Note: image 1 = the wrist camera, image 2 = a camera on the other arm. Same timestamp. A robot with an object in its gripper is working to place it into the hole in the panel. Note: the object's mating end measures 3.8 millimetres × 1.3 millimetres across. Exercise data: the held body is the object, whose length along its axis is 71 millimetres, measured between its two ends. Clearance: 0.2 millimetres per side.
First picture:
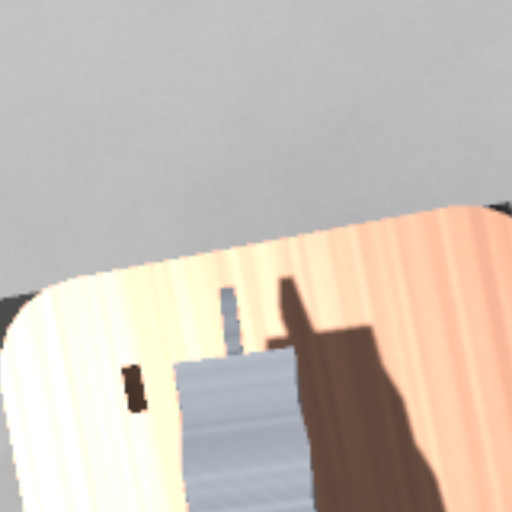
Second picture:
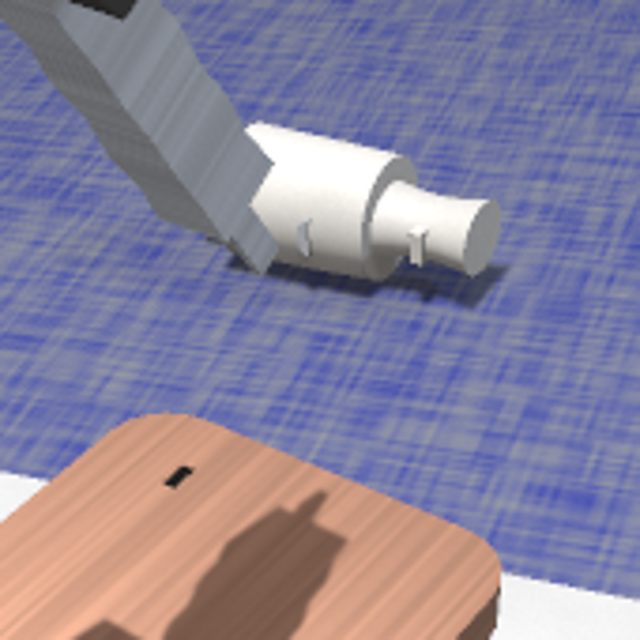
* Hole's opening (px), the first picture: (134, 388)
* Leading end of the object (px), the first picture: (229, 306)
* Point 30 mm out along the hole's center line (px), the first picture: (133, 385)
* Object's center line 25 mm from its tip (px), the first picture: (250, 491)
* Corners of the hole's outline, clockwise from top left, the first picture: (120, 367), (139, 363), (148, 410), (129, 414)
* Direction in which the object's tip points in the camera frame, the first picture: [-0.07, -0.50, 0.86]
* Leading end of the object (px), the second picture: (266, 259)
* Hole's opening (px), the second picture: (178, 476)
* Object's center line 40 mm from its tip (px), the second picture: (114, 53)
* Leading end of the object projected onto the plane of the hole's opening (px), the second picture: (262, 482)
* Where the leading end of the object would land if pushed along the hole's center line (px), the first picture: (218, 320)
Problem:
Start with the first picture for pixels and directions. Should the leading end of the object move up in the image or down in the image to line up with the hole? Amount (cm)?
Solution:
Down, 0.62 cm
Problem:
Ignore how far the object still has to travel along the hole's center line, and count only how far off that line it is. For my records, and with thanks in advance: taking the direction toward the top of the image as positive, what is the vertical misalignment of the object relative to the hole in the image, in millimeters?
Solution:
+6.2 mm
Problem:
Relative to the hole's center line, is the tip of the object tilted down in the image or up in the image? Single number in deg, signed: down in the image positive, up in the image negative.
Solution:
-33.6
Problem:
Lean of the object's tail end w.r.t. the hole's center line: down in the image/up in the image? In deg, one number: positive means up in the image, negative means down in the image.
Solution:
-33.6
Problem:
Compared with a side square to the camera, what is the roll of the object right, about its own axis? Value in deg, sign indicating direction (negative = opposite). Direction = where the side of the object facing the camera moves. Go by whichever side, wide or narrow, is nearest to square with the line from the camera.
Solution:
-1.1
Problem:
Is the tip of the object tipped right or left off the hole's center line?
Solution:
Left
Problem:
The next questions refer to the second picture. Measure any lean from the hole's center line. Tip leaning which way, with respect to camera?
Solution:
Away from the camera.
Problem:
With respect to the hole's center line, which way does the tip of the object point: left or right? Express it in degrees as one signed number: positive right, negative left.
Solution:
+21.7
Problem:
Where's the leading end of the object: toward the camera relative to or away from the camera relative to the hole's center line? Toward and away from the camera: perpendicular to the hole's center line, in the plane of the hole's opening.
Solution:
Toward
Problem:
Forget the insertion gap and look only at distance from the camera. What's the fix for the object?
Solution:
Move it away from the camera.
